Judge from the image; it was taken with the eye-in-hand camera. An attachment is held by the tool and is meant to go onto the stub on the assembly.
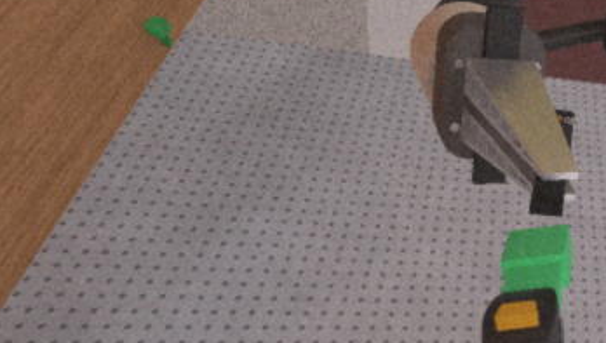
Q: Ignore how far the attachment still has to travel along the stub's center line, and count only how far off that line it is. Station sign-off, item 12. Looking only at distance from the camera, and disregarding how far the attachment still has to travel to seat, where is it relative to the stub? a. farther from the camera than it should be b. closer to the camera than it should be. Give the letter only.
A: b
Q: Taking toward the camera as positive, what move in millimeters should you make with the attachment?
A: -3.8 mm
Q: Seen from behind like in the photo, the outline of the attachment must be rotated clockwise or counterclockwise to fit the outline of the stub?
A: clockwise
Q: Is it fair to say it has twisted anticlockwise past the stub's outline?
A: Yes
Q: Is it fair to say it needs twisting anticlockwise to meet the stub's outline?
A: No
